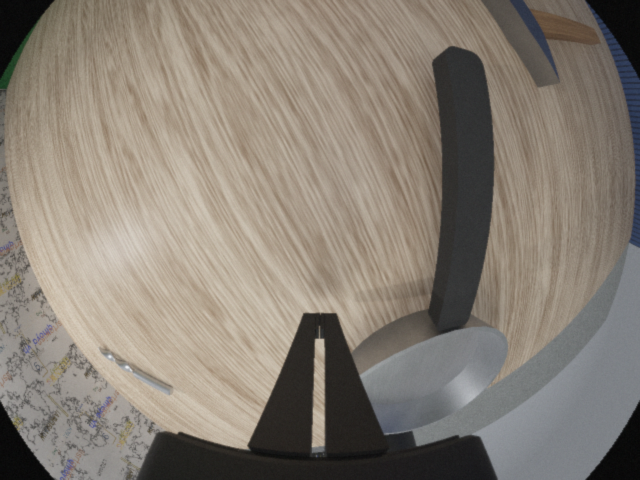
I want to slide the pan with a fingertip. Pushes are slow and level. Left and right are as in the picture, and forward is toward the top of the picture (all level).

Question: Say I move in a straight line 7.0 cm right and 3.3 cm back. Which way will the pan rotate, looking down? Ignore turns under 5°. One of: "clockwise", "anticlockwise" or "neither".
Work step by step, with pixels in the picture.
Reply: The push goes from (320, 316) to (422, 347).
In the picture, it goes mostly right.
The center of mass is at (423, 366).
The push's line passes above the center of mass.
Pushing right, above the center of mass, turns it clockwise.
Answer: clockwise
